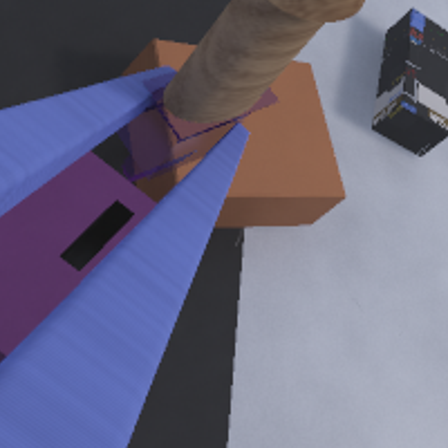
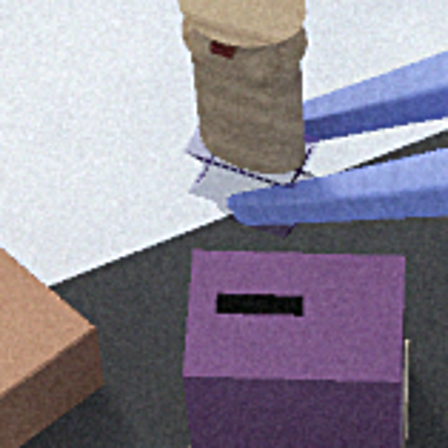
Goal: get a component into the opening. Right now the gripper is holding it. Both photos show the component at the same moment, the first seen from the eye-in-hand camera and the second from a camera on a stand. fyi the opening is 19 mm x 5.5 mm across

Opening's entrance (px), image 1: (98, 234)
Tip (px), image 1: (153, 167)
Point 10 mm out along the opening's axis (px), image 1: (117, 211)
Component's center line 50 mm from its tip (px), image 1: (275, 17)
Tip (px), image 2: (258, 224)
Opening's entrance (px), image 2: (259, 304)
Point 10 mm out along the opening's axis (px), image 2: (257, 278)
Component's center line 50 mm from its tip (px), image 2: (247, 73)
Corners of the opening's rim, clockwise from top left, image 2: (216, 292), (304, 295), (303, 316), (214, 313)
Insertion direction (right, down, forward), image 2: [-0.04, 0.51, 0.86]
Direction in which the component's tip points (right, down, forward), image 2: [-0.04, 0.51, 0.86]
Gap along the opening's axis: 30 mm
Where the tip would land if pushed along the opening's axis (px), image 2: (264, 304)
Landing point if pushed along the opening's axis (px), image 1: (96, 237)

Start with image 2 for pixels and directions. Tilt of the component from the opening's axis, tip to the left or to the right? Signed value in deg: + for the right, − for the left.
0

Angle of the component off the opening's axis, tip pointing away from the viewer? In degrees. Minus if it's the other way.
0

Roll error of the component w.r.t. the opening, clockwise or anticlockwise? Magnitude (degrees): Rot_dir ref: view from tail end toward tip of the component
Clockwise, 20°

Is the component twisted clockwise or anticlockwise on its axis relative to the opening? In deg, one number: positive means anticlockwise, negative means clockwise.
-20

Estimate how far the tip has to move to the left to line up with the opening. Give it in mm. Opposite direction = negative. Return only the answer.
+1

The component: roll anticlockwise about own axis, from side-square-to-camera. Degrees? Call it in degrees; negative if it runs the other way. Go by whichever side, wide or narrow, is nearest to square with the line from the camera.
-27

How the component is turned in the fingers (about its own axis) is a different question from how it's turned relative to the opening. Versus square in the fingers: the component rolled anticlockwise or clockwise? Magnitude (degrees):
Clockwise, 20°
